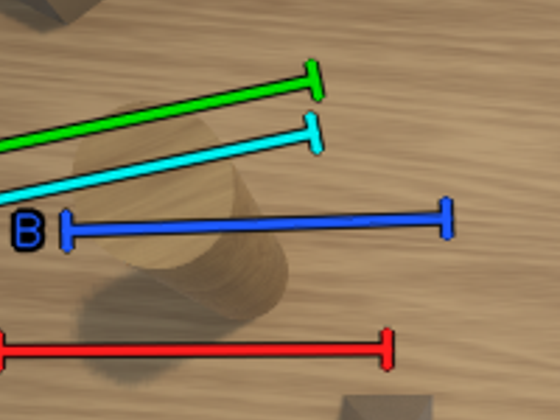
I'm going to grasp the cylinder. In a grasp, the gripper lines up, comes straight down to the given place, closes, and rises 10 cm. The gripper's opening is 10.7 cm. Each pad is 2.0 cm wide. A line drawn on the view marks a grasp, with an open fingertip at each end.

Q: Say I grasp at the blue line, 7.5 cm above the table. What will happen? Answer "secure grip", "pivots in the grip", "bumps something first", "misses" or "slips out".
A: secure grip
